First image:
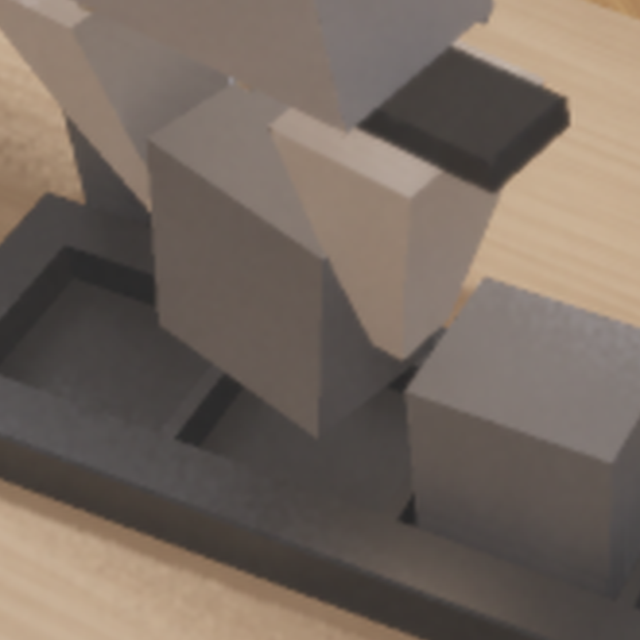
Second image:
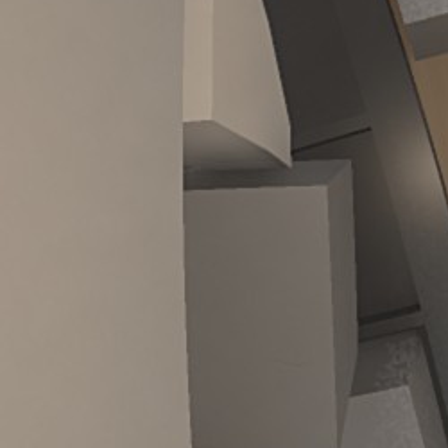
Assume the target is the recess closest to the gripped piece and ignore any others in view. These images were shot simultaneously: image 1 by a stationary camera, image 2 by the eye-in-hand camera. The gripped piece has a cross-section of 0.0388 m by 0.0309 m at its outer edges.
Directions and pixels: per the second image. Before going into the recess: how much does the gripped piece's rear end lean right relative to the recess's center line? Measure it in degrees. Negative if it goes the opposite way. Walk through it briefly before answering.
Leading end at x=277, y=259
30 mm back along its center line: x=242, y=303
If it were straight, that would be at x=228, y=286
The difference has a component of 13.2 px right
At about 6.12 px/mm, that's 13.2 / 6.12 = 2.2 mm
Its rear end leans asin(2.2 / 30) = 4° that way, so its leading end points left
So: 4

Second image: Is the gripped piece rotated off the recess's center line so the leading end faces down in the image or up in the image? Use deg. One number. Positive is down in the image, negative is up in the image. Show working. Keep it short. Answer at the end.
Leading end at x=277, y=259
30 mm back along its center line: x=242, y=303
If it were straight, that would be at x=228, y=286
The difference has a component of 16.7 px down in the image
At about 6.32 px/mm, that's 16.7 / 6.32 = 2.6 mm
Its rear end leans asin(2.6 / 30) = 5° that way, so its leading end points up in the image
So: -5

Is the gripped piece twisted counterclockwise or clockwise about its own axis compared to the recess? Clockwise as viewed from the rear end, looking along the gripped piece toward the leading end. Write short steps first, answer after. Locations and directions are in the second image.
Across its leading end, its midline runs from x=203, y=260 to x=355, y=258
Matched to the recess, that would run from x=207, y=278 to x=351, y=239
So it's rolled about 14° clockwise
So: Clockwise

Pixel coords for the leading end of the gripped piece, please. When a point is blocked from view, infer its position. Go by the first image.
x=297, y=336

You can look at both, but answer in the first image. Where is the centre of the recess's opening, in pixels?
x=322, y=411

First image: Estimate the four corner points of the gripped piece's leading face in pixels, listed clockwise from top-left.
x=158, y=324, x=278, y=240, x=434, y=348, x=317, y=439

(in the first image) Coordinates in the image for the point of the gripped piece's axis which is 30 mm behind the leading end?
x=298, y=212

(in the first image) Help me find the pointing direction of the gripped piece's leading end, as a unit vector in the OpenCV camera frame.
[-0.12, 0.56, 0.82]

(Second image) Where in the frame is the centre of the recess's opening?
x=322, y=239

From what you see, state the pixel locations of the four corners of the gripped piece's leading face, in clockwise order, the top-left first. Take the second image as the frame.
x=196, y=165, x=351, y=159, x=357, y=350, x=212, y=349

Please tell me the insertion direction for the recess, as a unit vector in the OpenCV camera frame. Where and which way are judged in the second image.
[0.22, -0.10, 0.97]

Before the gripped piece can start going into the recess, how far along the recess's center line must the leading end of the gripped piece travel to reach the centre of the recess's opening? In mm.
24.6 mm

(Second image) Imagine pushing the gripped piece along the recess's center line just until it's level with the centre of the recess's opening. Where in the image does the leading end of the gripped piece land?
x=304, y=244

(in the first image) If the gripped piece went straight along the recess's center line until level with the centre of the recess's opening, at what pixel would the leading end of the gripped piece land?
x=310, y=427
